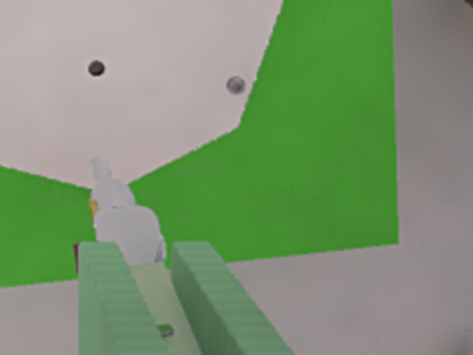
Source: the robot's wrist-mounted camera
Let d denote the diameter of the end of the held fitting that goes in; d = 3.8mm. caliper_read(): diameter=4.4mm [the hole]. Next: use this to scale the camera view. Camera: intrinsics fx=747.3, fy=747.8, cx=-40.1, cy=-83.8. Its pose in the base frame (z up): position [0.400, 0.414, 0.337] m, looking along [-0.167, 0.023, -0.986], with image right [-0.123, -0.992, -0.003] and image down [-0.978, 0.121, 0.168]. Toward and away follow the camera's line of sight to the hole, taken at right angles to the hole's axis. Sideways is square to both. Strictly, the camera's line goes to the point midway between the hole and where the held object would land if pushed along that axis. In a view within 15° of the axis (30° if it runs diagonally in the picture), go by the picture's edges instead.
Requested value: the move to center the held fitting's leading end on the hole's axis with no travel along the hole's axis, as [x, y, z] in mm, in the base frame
[4.4, -7.0, 0.0]
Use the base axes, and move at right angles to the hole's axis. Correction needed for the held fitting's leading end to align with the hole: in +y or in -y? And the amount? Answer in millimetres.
-y, 7.0 mm
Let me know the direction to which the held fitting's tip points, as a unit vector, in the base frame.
[0.00, 0.00, -1.00]
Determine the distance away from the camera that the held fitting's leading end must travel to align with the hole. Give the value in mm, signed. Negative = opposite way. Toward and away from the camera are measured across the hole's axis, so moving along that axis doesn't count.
-2.3
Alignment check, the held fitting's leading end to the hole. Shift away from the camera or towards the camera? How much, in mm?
Towards, 2.3 mm
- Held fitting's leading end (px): (98,163)
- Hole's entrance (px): (96,68)
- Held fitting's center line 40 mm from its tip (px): (145,293)
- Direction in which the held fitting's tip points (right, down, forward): [0.00, -0.17, 0.99]
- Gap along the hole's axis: 39.4 mm
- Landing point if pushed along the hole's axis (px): (71,88)
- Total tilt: 0 degrees
